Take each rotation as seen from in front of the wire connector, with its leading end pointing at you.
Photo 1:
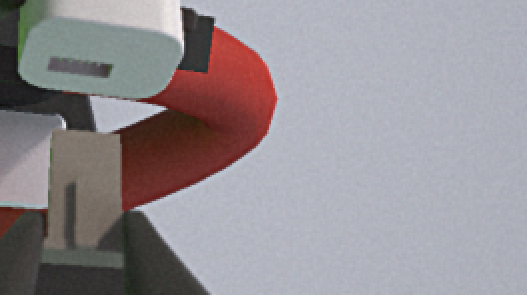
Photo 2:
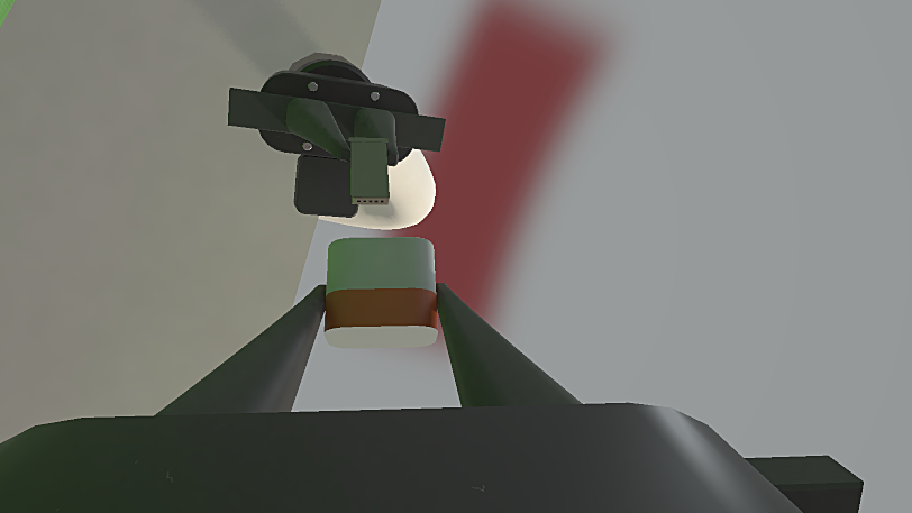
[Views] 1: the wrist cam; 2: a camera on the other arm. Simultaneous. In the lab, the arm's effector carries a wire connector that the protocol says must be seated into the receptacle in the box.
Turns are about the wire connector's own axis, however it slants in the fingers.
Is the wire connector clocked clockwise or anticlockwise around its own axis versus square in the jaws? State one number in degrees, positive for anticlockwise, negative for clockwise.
8.1
